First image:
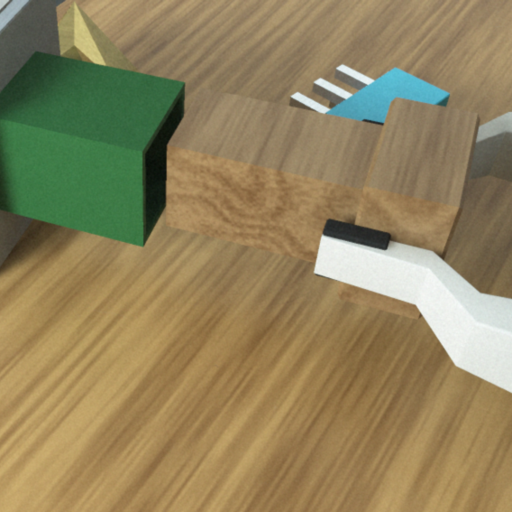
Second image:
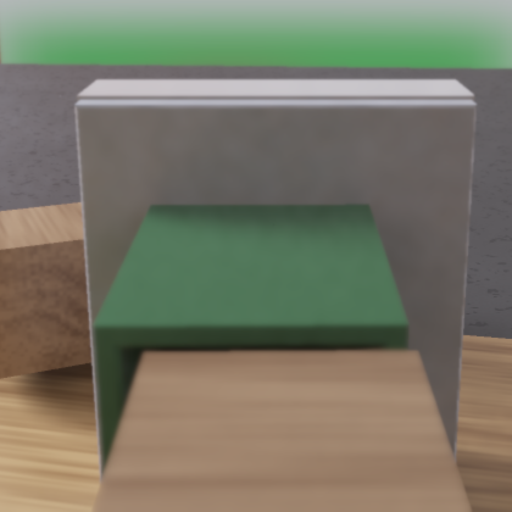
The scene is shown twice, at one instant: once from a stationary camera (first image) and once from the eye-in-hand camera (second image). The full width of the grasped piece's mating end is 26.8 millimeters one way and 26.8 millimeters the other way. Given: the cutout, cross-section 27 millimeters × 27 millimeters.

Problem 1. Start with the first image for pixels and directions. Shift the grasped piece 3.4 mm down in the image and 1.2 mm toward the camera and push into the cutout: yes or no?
Yes. It's already straight, so go ahead.
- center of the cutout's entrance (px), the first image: (164, 165)
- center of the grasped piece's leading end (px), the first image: (183, 157)
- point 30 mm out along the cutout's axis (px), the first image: (270, 190)
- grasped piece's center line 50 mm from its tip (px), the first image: (366, 199)
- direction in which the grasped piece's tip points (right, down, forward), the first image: [-0.94, -0.26, 0.23]
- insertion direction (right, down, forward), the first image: [-0.94, -0.27, 0.23]
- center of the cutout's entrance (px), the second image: (252, 464)
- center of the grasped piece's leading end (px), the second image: (281, 471)
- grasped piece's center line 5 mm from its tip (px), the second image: (281, 500)
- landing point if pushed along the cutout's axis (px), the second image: (281, 449)
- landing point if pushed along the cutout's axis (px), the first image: (167, 153)
